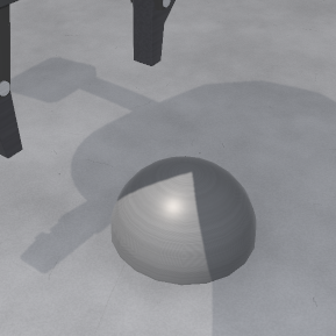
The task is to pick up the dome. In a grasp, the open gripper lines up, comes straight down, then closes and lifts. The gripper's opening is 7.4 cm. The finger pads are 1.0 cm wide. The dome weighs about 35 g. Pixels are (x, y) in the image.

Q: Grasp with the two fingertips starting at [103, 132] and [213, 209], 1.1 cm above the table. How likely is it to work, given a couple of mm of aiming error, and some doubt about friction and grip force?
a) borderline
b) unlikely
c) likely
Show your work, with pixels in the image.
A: Way in: a finger hits the dome at [209, 180].
Answer: b
